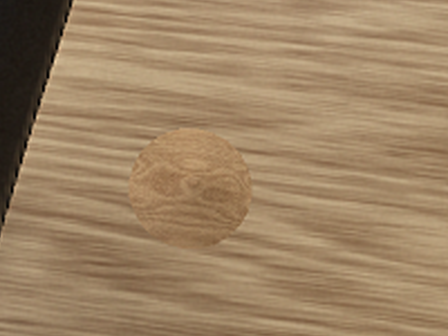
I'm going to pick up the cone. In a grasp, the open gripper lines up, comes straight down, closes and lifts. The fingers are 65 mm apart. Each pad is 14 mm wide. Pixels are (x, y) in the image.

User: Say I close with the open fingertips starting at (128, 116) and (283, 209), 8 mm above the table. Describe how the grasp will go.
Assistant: It slips out of the fingers as they lift.
